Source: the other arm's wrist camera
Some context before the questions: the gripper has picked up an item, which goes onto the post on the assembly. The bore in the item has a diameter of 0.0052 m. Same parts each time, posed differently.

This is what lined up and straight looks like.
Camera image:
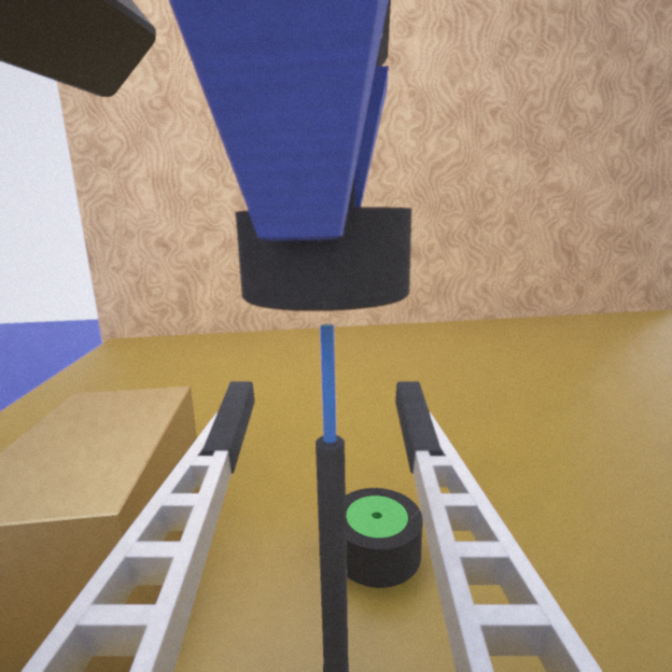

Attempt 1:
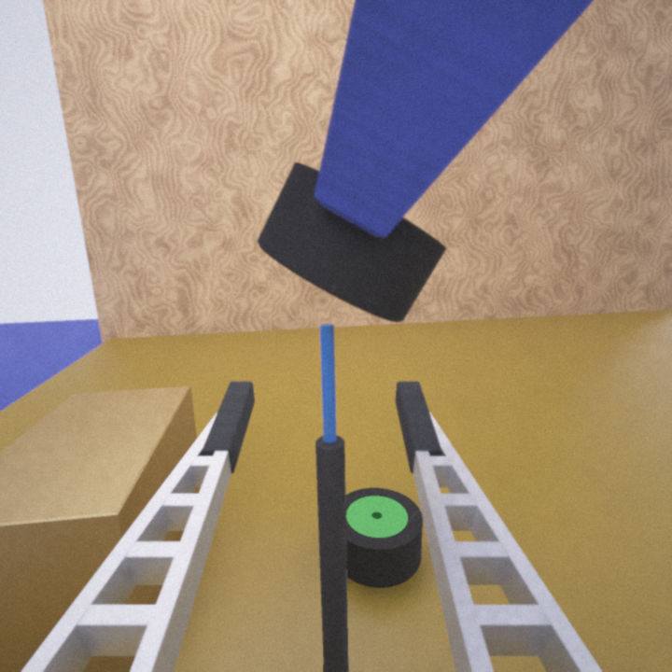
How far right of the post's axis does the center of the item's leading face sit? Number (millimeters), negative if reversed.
1.4

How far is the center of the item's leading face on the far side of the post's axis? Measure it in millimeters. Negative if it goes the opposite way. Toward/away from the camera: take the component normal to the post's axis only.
1.6

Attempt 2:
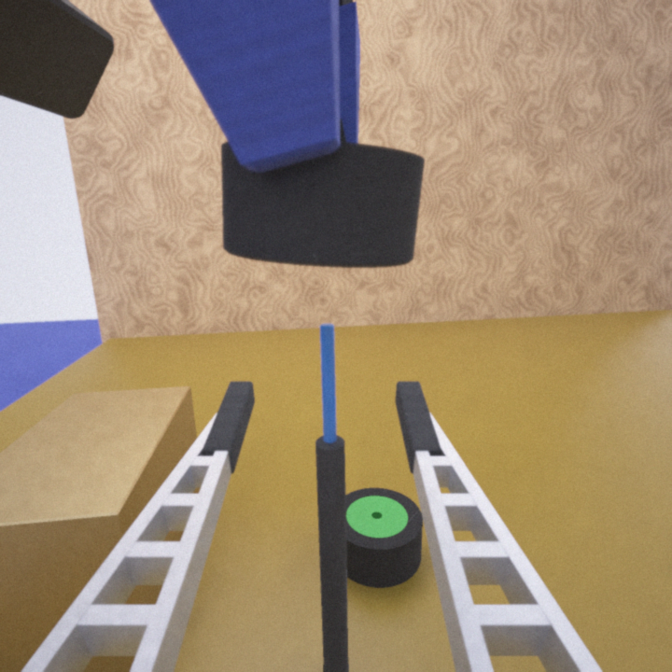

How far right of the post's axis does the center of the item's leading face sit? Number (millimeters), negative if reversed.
-1.5

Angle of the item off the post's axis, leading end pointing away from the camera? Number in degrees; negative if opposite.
2

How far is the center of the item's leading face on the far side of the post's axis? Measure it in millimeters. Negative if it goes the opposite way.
-10.0

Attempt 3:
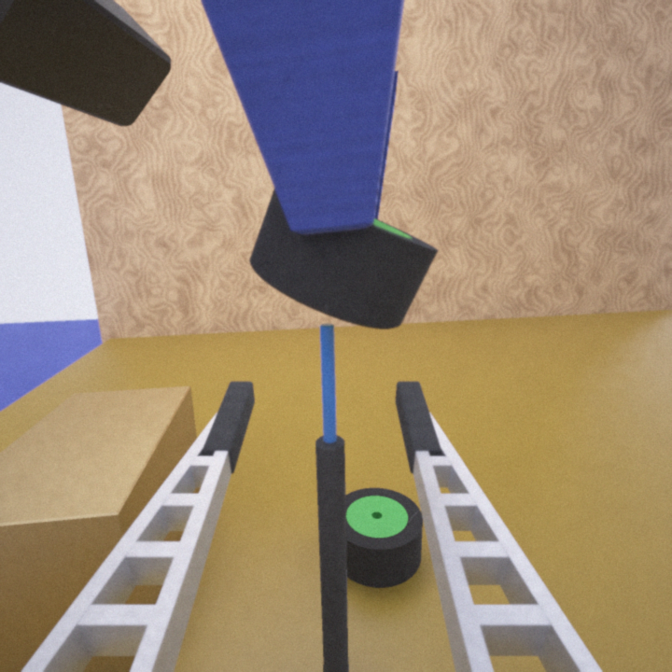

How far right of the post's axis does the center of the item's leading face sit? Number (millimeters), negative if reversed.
0.2

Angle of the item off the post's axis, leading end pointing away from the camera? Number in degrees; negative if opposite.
6

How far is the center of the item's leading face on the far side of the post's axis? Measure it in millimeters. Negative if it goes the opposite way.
2.0
